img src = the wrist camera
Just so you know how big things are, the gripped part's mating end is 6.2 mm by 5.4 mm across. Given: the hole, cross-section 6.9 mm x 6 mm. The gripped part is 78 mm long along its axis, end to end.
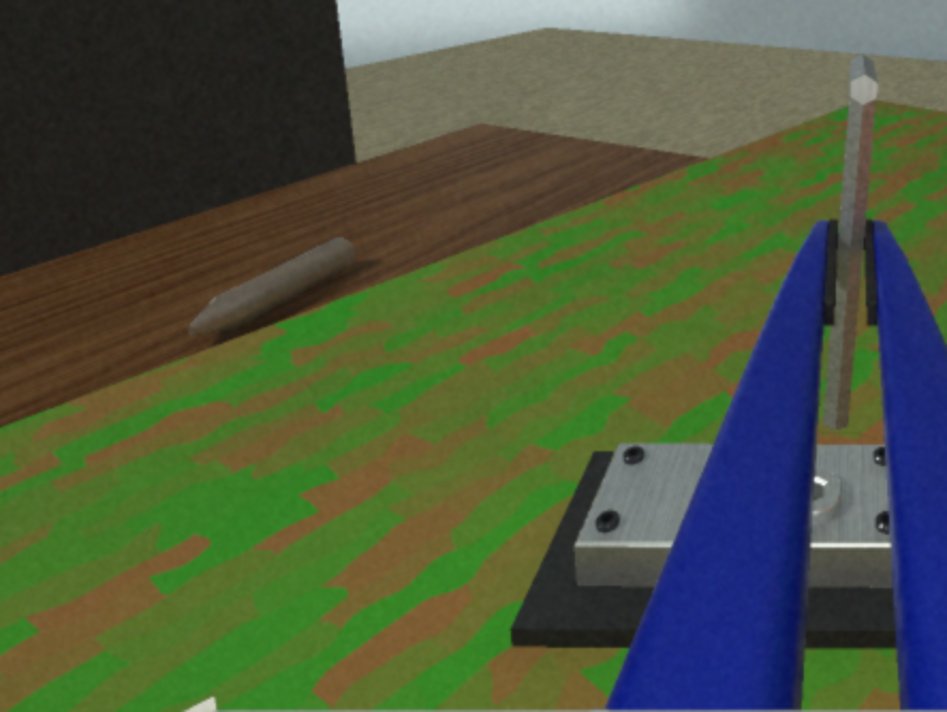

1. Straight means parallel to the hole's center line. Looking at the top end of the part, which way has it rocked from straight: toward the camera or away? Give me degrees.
Away from the camera, 3°

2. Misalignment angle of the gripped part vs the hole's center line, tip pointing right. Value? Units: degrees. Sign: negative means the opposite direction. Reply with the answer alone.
-5

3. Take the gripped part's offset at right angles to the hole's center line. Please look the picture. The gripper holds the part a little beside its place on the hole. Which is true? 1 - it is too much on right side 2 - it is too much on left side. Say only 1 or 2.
1

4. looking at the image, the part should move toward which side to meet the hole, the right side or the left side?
the left side
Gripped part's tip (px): [835, 422]
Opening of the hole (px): [810, 488]
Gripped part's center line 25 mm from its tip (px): [844, 315]
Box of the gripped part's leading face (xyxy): [823, 414, 847, 431]
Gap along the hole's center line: 18.8 mm
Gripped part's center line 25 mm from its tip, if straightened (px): [835, 318]
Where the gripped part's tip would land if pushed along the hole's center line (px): [835, 497]
